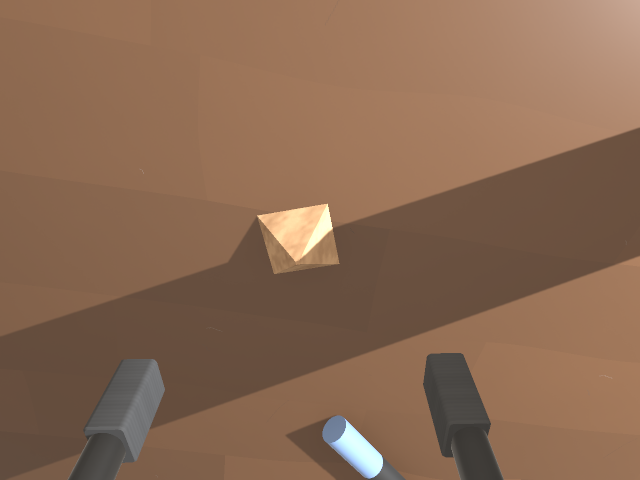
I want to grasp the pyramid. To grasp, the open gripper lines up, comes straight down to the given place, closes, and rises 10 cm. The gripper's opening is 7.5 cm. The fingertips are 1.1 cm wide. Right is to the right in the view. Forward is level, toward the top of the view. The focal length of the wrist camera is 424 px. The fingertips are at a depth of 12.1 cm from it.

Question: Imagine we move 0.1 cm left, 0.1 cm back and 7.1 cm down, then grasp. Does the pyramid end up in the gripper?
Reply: No

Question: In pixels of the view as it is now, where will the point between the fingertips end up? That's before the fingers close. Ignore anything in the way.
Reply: (300, 247)
